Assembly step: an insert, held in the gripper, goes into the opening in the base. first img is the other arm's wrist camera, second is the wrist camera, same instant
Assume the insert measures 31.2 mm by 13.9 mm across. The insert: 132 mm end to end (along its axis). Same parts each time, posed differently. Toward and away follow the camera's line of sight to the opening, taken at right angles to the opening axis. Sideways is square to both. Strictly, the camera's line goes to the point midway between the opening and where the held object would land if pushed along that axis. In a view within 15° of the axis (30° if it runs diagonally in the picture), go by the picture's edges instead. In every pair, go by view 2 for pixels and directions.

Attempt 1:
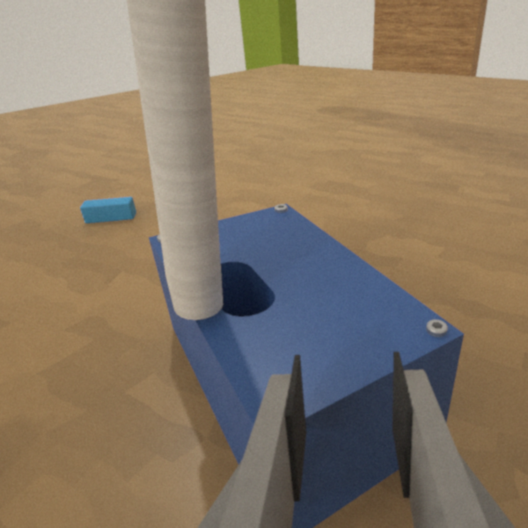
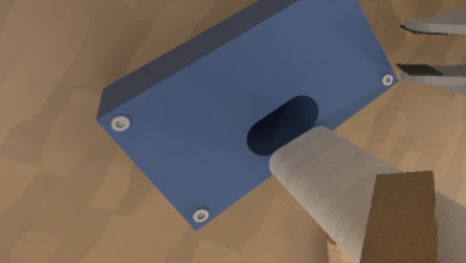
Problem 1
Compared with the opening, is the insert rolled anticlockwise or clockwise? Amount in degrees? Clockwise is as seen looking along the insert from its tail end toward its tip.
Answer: Clockwise, 7 degrees

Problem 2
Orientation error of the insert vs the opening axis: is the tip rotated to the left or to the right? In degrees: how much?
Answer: Left, 1 degree

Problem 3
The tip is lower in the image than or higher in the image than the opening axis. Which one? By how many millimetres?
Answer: Lower, 12.4 mm

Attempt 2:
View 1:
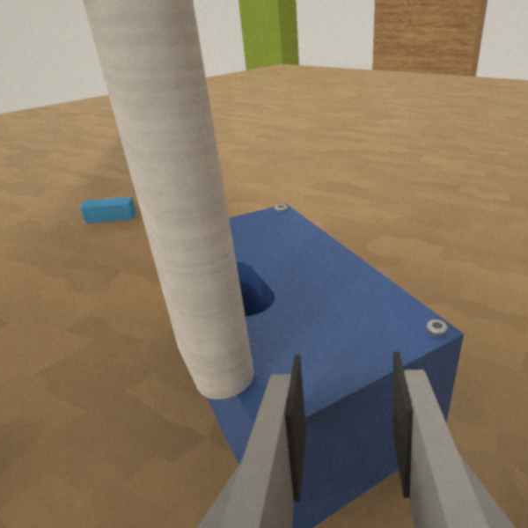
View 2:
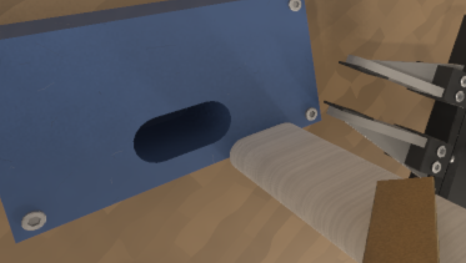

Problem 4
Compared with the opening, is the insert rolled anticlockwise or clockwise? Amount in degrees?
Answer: 0 degrees

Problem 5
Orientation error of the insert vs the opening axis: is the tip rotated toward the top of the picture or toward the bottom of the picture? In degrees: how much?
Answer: Up, 1 degree

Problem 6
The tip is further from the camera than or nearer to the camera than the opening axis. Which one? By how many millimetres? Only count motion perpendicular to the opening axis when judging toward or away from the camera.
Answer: Further, 32.3 mm

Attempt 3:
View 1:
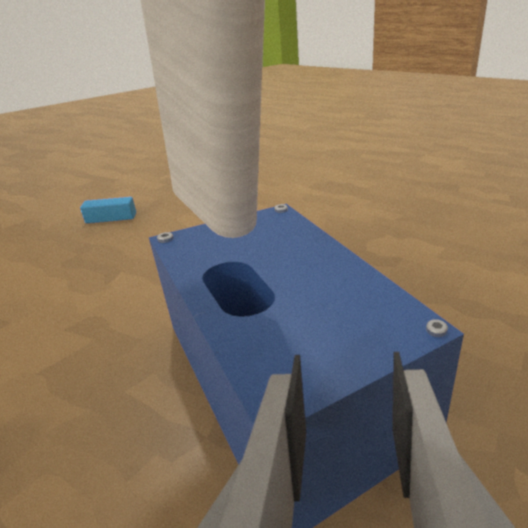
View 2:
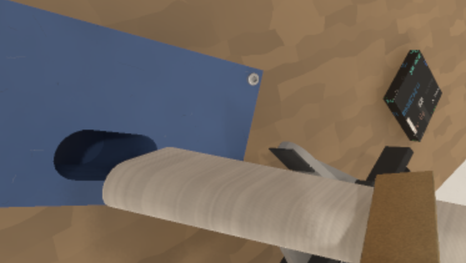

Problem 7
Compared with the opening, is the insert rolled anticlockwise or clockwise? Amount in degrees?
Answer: Anticlockwise, 15 degrees

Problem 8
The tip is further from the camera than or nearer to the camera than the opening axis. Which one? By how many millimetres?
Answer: Nearer, 2.0 mm
